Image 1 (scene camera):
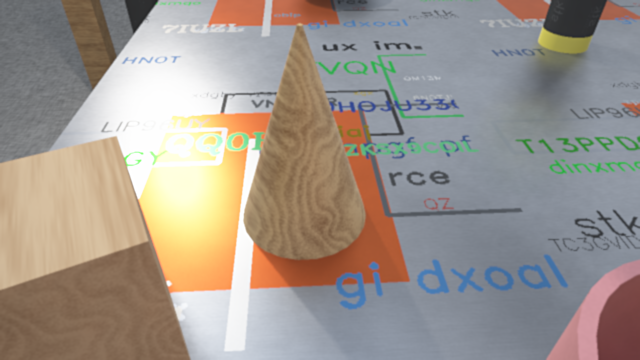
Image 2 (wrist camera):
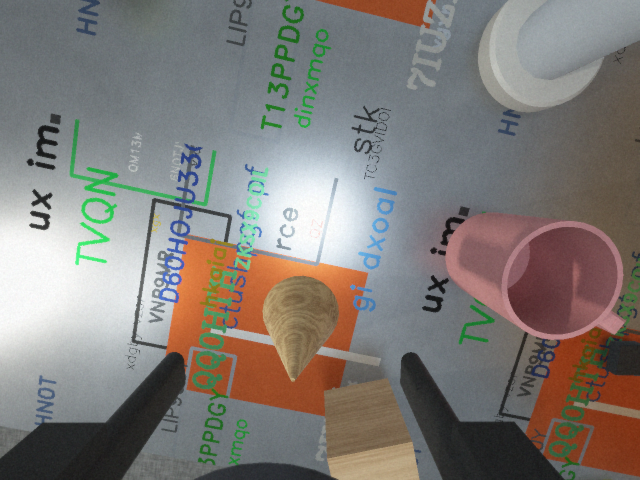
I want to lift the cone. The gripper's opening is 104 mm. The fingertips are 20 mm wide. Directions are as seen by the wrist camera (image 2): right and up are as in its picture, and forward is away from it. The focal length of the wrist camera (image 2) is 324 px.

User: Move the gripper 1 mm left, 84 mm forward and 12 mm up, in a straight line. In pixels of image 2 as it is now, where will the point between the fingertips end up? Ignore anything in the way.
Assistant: [301, 308]

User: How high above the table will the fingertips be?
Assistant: 47 mm

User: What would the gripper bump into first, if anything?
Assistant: Nothing

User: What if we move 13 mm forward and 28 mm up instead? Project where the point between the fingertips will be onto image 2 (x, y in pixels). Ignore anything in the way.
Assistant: [295, 306]

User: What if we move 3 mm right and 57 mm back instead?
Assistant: [288, 445]
